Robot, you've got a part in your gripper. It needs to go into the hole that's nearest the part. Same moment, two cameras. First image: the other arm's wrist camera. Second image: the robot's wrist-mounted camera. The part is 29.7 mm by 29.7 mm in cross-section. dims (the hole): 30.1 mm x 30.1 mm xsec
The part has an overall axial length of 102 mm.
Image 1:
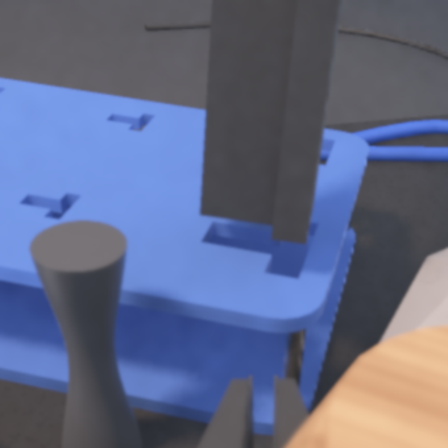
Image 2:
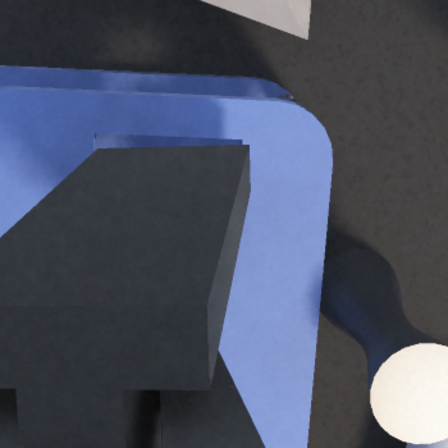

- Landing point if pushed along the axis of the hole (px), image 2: (174, 209)
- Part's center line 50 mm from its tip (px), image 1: (275, 23)
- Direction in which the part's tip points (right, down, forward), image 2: [0.15, -0.21, 0.97]
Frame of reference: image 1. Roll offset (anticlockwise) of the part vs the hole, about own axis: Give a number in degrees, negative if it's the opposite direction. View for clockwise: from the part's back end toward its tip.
6
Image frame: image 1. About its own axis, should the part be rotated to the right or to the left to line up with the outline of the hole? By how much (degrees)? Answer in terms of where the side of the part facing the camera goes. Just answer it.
Left, 6°
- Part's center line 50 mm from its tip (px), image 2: (140, 295)
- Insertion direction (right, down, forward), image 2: [0.00, -0.23, 0.97]
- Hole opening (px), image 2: (164, 208)
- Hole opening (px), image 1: (257, 240)
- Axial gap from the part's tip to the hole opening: 9.3 mm
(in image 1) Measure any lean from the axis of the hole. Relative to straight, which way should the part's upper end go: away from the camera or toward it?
Its upper end should go toward the camera.
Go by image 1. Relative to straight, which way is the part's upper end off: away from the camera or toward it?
Its upper end is off away from the camera.
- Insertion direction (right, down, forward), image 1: [-0.07, 0.79, 0.61]
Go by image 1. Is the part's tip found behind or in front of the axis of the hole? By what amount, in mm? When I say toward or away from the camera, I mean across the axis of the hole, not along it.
In front, 1.9 mm
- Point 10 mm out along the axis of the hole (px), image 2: (166, 220)
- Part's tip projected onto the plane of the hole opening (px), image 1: (255, 243)
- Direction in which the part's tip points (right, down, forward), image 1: [-0.11, 0.86, 0.49]
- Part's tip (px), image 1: (256, 215)
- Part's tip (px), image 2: (175, 220)
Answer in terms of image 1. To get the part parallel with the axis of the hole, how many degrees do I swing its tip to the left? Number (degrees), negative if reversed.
-2
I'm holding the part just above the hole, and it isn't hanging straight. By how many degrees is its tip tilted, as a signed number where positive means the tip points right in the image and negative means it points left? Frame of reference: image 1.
-2°
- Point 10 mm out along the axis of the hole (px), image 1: (259, 209)
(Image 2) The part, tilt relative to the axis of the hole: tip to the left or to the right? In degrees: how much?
Right, 8°
